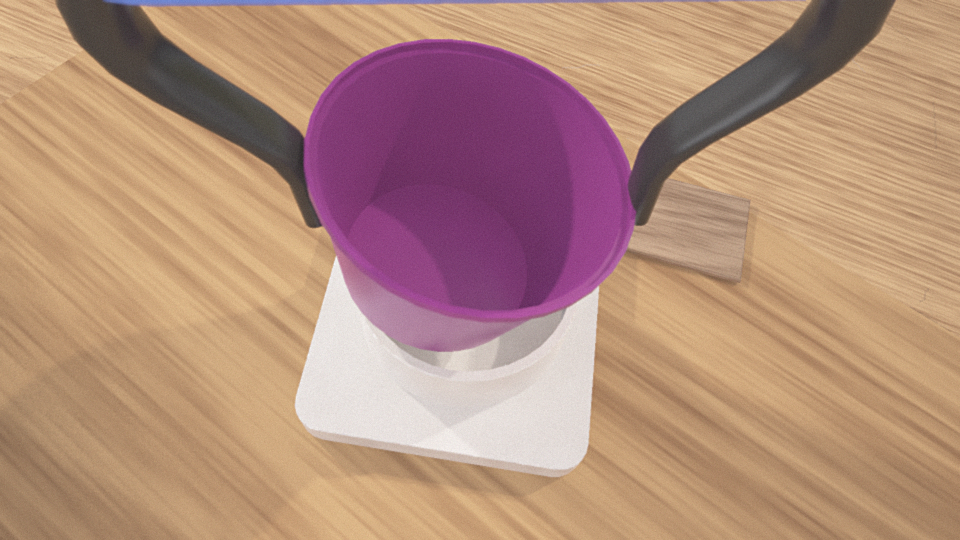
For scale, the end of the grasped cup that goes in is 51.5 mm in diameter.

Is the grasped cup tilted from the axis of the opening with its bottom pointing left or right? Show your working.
Bottom at [438, 262]
30 mm back along its center line: [464, 199]
If it were straight, that would be at [438, 199]
The difference has a component of 25.3 px right
At about 4.35 px/mm, that's 25.3 / 4.35 = 5.8 mm
Its rear end leans asin(5.8 / 30) = 11° that way, so its bottom points left
=> Left
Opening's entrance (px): [468, 272]
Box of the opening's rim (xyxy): [363, 186, 571, 371]
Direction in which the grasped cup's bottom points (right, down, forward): [-0.24, 0.47, 0.85]
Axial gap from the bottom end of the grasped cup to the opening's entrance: 5.2 mm
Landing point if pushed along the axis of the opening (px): [438, 271]
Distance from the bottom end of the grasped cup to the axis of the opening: 8.3 mm
